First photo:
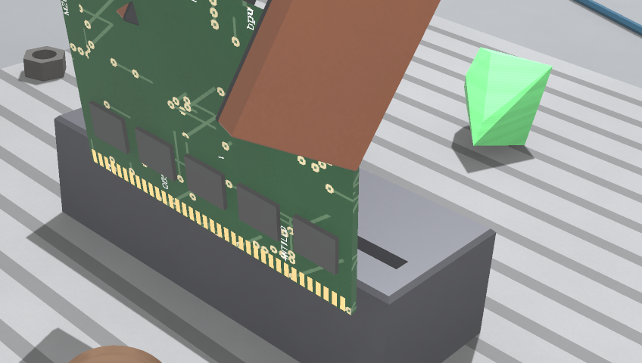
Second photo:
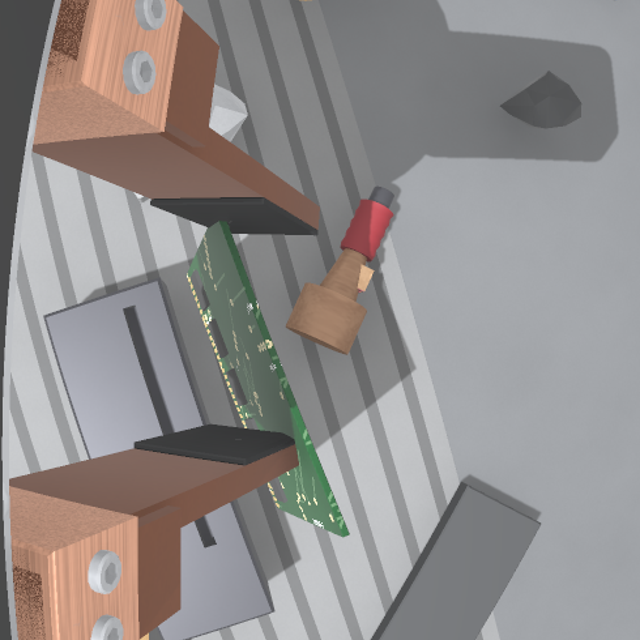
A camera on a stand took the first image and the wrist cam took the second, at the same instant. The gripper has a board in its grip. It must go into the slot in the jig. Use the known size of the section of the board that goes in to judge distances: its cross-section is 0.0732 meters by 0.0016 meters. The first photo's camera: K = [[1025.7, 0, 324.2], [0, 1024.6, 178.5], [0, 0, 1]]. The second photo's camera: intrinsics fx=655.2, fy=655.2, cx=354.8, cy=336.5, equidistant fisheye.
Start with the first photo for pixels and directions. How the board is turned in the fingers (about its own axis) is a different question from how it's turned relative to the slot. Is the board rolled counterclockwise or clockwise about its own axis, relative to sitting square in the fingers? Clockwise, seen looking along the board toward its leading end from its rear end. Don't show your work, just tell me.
counterclockwise
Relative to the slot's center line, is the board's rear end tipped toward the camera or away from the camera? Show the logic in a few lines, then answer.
If it were straight, the board would be seen about 57° from end-on
It's seen about 47° from end-on
Its rear end leans 57 - 47 = 10° toward the camera, so its leading end points away from the camera
Answer: toward
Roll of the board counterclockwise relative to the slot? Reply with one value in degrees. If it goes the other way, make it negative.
3
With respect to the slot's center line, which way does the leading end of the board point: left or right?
right
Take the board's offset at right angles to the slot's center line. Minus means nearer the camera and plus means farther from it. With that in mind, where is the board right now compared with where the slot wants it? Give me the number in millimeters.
-19.0 mm
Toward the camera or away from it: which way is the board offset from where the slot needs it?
Toward
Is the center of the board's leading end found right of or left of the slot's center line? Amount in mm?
left, 12.0 mm
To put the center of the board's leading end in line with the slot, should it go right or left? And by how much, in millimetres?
right, 12.0 mm
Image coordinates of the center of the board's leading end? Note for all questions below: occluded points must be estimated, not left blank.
[213, 230]
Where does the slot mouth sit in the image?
[270, 196]
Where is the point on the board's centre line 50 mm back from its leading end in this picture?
[191, 22]
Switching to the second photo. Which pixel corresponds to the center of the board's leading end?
[232, 391]
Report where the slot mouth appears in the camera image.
[168, 429]
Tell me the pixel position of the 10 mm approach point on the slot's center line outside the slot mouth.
[165, 434]
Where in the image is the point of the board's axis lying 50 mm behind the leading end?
[271, 377]
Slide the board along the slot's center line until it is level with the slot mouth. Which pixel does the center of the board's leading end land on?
[232, 390]
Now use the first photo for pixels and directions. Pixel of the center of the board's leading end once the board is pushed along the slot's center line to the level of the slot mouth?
[213, 242]
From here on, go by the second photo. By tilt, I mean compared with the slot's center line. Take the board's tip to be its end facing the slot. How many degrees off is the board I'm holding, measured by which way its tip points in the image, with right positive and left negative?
-8°
